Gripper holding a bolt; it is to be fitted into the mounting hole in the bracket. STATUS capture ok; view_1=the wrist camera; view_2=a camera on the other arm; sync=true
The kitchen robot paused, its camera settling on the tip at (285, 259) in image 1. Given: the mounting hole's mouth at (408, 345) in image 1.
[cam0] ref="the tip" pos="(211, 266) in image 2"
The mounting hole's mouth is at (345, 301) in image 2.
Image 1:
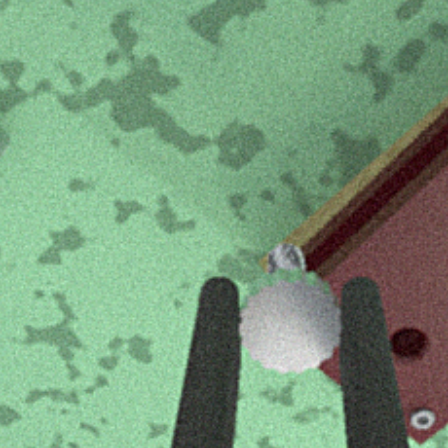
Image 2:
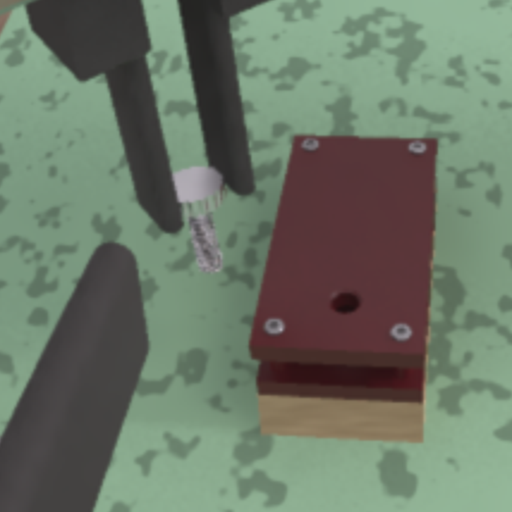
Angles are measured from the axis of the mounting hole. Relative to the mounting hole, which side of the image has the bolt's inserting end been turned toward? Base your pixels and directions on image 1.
Left
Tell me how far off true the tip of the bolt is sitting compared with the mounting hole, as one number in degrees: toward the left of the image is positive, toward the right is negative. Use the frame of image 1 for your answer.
3°
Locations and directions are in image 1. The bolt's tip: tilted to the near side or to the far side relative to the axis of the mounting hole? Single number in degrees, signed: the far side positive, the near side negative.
7
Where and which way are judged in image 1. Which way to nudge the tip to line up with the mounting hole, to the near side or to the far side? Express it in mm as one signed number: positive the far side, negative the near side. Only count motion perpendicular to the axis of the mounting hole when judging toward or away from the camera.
26.1
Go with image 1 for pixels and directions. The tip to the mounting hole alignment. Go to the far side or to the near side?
far side
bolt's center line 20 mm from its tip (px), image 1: (289, 312)
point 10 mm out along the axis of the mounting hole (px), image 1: (415, 378)
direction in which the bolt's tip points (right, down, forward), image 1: [-0.04, -0.38, 0.92]
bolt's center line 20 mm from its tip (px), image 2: (196, 200)
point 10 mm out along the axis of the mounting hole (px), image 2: (342, 273)
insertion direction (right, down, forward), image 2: [0.01, 0.71, 0.70]
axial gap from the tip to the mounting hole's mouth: 8.6 mm
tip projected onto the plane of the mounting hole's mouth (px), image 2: (216, 289)
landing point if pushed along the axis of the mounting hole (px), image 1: (285, 235)
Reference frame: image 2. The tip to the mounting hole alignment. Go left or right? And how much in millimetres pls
right, 31.0 mm
